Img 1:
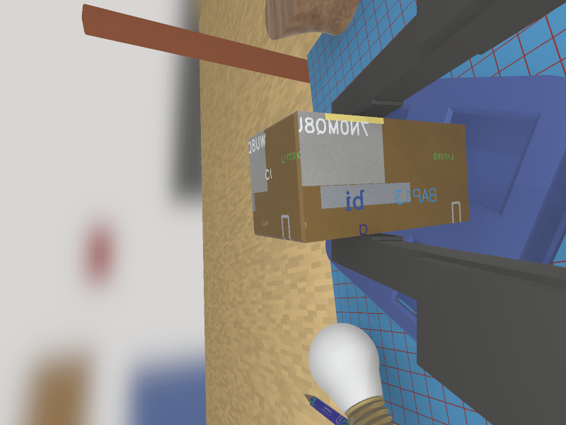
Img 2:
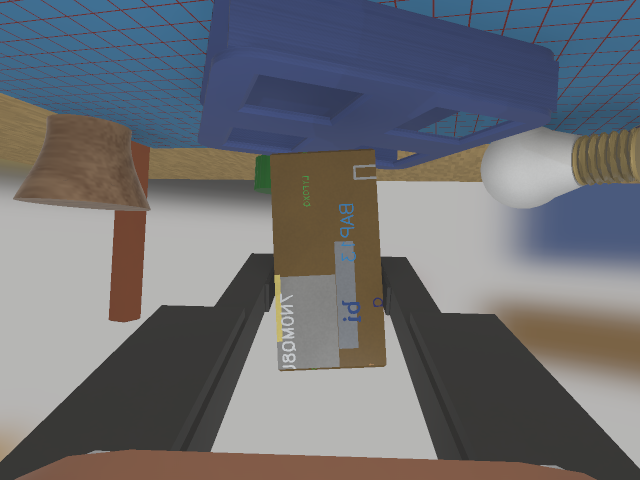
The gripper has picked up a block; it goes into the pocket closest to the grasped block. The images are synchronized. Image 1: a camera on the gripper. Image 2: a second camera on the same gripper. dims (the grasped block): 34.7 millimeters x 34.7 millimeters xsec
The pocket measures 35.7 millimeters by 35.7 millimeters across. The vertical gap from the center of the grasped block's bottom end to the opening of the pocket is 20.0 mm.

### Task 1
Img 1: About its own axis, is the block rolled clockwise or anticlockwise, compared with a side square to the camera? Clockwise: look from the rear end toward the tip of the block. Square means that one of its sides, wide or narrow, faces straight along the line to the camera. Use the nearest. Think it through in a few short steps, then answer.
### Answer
Across its tip, its midline runs from (425, 137) to (429, 218)
Square to the camera, that would run from (427, 136) to (427, 217)
So it's rolled about 4° anticlockwise
So: anticlockwise
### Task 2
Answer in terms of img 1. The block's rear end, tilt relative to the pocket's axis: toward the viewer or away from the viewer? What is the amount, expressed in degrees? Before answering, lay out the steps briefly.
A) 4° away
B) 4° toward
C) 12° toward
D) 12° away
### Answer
If it were straight, the block would be seen about 42° from end-on
It's seen about 38° from end-on
Its rear end leans 42 - 38 = 4° toward the viewer, so its tip points away from the viewer
So: B
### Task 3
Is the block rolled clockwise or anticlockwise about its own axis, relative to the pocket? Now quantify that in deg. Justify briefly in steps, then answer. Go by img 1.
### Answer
Across its tip, its midline runs from (425, 137) to (429, 218)
Matched to the pocket, that would run from (437, 136) to (418, 215)
So it's rolled about 20° anticlockwise
So: anticlockwise, 20°
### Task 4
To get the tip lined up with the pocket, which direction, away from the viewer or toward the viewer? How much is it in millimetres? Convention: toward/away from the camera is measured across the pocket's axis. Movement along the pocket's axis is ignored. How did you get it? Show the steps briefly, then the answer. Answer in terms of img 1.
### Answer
Img 1: tip at (427, 177), pocket at (472, 157)
Img 2: tip at (322, 163), pocket at (299, 104)
Let g be the gap along the axis, d the offset away from img 1's camera, and s the offset downward in img 1
s ≈ 10.2 mm
In img 1 it looks 13.9 mm out along the axis: 0.6 g + 0.8 d - 0.04 s = 13.9
In img 2 it looks 20.4 mm out along the axis: 0.95 g + 0.31 d + 0.05 s = 20.4
Solving: g = 20.0 mm, d = 2.9 mm
So: toward, 2.9 mm
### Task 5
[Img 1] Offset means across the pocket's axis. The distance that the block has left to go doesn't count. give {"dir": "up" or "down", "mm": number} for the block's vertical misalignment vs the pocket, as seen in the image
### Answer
{"dir": "down", "mm": 10.2}
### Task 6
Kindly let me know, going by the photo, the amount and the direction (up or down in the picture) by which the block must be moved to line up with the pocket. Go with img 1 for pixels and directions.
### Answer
Up, 10.2 mm
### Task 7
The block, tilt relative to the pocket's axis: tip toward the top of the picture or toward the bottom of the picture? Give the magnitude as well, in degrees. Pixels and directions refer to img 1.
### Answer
up, 5°
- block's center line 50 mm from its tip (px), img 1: (327, 181)
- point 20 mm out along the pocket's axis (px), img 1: (438, 153)
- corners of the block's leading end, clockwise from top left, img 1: (394, 144), (464, 127), (468, 218), (398, 217)
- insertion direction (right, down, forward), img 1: [0.91, 0.03, 0.41]
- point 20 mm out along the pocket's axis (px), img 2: (296, 159)
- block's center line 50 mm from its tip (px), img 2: (329, 298)
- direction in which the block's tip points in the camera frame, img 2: [-0.05, -1.00, 0.06]
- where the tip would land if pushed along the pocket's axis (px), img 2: (325, 110)
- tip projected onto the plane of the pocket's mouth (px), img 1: (460, 181)
